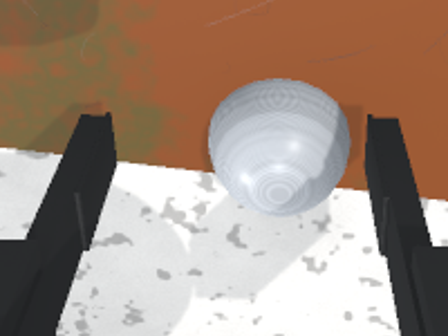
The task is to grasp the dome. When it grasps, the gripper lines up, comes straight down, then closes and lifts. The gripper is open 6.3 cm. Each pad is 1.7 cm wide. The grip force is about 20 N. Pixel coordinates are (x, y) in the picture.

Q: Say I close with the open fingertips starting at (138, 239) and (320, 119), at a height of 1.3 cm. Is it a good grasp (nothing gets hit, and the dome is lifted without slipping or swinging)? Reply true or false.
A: false
